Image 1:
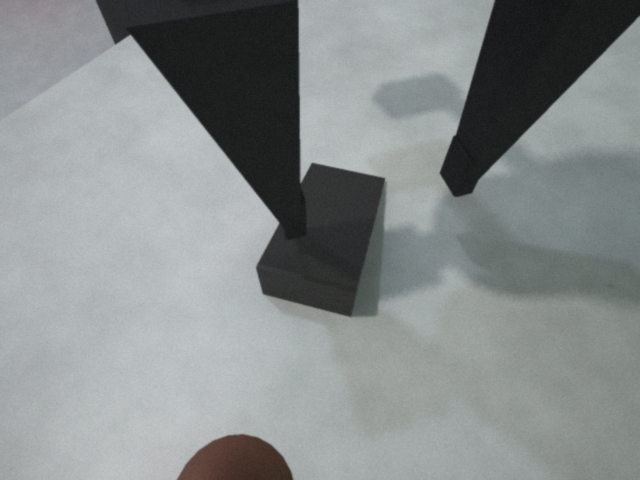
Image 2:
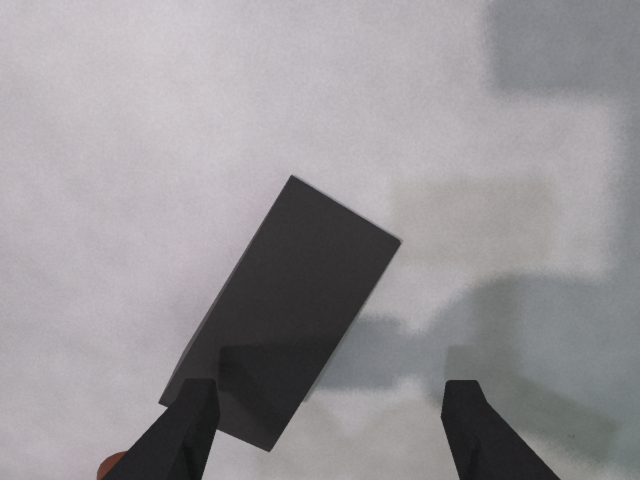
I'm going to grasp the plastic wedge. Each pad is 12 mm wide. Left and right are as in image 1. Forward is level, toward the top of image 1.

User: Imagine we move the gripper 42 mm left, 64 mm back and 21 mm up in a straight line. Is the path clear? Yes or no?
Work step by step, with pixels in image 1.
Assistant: Path of the gripper's tip: [376, 202] to [258, 332]
Height above the table: 33 mm to 54 mm
Nothing is in the way.
Answer: Yes
